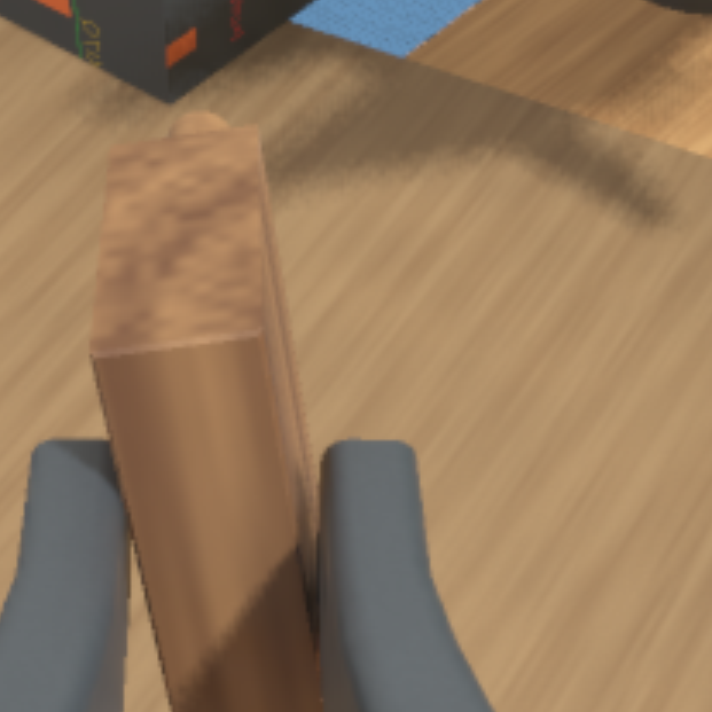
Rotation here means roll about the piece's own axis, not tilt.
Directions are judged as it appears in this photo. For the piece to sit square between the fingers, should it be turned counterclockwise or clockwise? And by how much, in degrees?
9° clockwise
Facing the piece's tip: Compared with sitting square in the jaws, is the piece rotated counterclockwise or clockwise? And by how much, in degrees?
9° clockwise
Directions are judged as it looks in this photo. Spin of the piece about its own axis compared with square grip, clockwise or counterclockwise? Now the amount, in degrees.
9° counterclockwise
